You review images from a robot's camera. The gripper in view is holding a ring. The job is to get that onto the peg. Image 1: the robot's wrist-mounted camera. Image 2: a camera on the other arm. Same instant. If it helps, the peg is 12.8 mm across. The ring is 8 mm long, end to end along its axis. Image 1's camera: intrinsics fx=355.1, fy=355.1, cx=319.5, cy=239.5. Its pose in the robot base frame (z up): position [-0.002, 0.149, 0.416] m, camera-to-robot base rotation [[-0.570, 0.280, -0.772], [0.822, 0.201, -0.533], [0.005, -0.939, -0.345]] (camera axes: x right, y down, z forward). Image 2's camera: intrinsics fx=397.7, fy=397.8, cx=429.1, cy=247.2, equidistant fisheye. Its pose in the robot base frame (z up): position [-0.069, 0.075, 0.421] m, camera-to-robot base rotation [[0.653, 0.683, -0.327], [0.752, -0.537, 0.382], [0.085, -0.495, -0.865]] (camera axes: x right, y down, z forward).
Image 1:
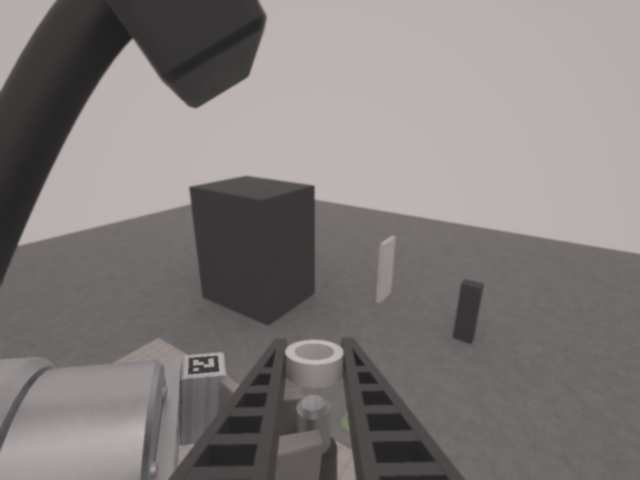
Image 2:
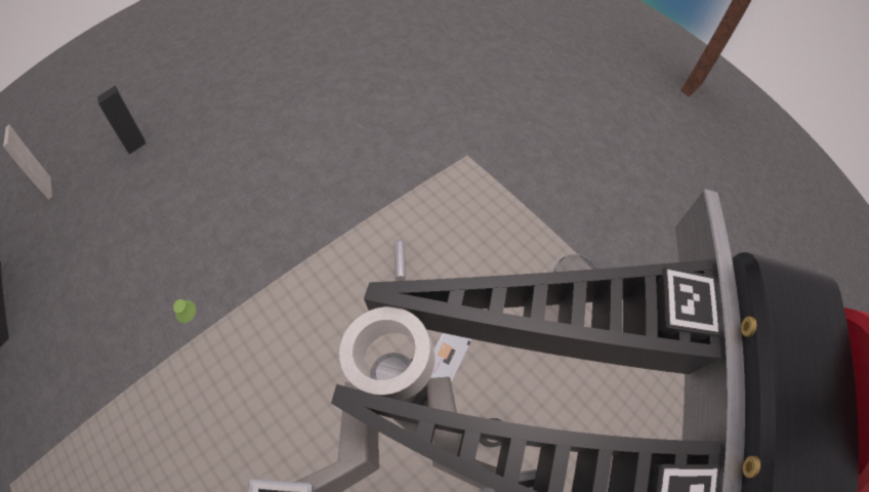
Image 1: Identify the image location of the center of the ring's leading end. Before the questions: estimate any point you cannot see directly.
(314, 373)
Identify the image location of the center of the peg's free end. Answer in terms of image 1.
(313, 402)
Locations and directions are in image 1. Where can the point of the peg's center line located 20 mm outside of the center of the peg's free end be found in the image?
(312, 354)
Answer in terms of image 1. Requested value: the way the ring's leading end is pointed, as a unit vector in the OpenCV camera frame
[-0.02, 0.99, 0.10]
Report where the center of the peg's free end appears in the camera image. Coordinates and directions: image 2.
(392, 373)
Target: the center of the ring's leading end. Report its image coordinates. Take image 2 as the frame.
(392, 360)
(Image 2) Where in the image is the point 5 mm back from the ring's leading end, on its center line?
(387, 354)
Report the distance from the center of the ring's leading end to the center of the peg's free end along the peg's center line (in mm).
13.2 mm
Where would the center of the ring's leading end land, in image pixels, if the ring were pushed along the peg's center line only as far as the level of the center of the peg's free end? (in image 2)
(398, 373)
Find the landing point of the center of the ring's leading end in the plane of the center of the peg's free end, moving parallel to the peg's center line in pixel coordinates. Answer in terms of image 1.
(314, 405)
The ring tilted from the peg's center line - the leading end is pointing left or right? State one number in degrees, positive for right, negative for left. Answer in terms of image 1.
-1
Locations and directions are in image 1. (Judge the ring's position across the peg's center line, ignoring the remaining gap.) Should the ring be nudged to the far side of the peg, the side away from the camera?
Yes
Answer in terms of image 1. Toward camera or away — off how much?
1.7 mm toward the camera.
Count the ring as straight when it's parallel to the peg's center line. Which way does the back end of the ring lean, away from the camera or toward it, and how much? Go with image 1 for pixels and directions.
Away from the camera, 7 degrees.
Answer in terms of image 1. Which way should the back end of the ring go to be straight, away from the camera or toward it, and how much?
Toward the camera, 7 degrees.
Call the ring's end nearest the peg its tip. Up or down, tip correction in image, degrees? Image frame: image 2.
Up 3°
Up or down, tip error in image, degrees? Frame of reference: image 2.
Down 3°
